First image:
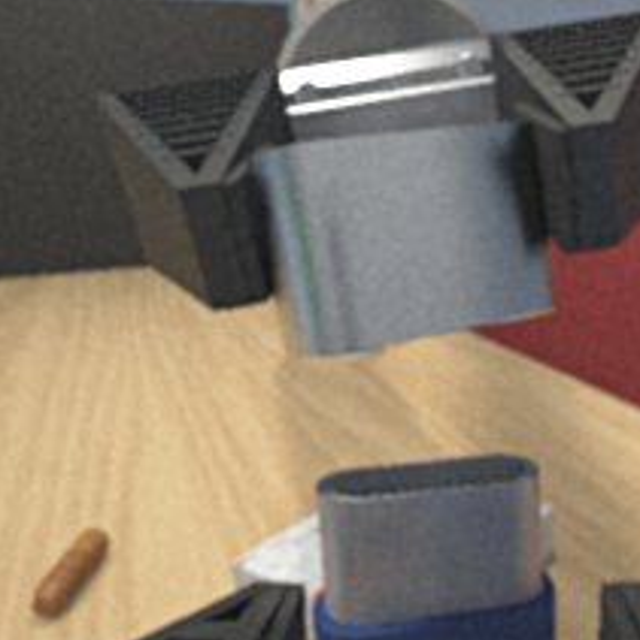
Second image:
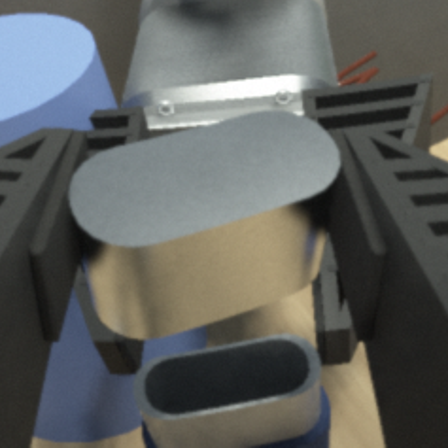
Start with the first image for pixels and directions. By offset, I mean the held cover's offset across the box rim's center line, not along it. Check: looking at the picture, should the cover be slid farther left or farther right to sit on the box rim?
Farther left

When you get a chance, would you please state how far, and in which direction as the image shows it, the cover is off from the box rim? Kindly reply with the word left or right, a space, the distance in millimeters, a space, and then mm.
right 0.7 mm

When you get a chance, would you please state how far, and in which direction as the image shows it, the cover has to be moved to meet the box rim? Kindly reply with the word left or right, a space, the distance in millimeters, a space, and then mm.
left 0.7 mm

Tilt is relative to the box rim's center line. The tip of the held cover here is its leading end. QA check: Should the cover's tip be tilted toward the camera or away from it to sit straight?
The tip should be tilted 3° away from the camera.

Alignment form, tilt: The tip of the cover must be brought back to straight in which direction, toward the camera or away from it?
The tip must be brought back 3° away from the camera.

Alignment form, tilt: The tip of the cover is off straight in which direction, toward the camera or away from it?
The tip is off straight by 3° toward the camera.

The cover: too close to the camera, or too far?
Too close

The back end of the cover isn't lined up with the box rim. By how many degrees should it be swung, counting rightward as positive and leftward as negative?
+7°

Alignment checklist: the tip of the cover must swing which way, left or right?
left

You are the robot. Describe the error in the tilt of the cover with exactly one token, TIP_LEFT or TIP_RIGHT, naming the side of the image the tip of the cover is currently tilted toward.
TIP_RIGHT
